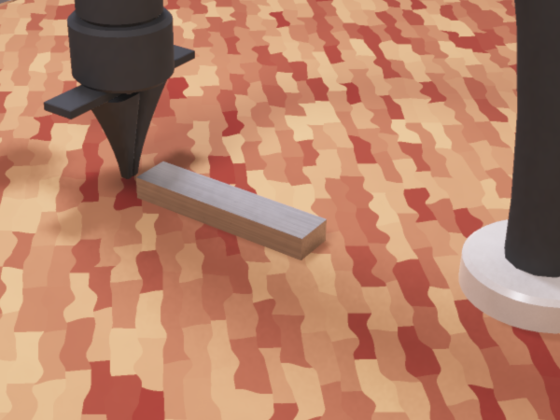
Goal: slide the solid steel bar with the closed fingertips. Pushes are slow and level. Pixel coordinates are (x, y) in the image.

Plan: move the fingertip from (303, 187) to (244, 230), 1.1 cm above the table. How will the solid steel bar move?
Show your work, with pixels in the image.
In the image, it goes mostly left.
The center of mass is at (228, 208). Projected to the push's height, it's at (228, 203).
The push's line passes below the center of mass.
Pushing left, below the center of mass, turns it clockwise.
Answer: It slides, and turns clockwise by about 35° (seen from above).
